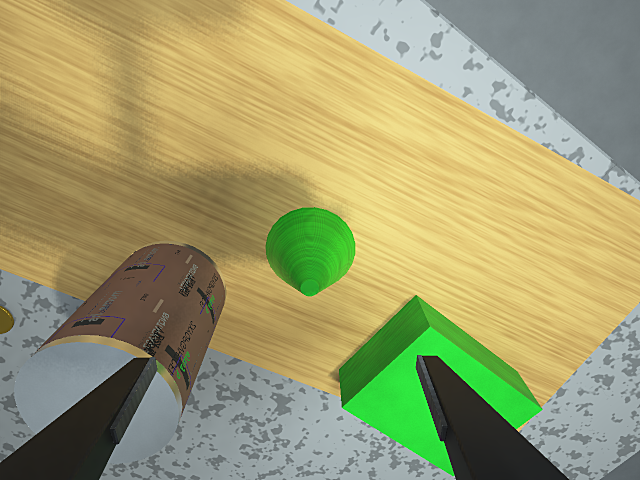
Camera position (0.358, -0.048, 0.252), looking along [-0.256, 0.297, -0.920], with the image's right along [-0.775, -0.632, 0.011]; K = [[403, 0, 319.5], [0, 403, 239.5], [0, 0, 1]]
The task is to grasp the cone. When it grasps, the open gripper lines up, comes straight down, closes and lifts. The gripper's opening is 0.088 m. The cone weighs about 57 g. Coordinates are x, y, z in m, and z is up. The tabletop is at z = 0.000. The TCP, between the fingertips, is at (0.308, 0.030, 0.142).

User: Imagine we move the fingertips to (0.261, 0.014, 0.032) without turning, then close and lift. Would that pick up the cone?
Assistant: No.

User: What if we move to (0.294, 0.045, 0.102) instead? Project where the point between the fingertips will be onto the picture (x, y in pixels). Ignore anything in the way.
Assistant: (296, 339)

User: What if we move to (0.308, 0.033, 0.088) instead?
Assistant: (289, 288)

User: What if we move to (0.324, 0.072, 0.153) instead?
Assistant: (169, 437)

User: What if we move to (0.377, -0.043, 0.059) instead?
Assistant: (273, 47)

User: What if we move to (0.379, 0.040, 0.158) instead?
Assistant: (48, 293)

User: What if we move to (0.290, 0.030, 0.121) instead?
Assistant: (326, 349)

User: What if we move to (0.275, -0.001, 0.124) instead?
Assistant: (407, 322)

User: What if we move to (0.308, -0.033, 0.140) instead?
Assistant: (415, 224)
